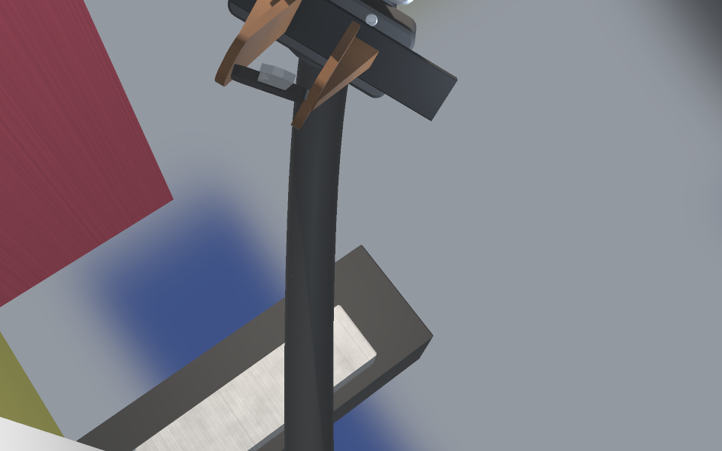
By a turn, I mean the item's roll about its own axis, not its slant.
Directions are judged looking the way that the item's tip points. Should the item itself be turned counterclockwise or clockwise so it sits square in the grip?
counterclockwise
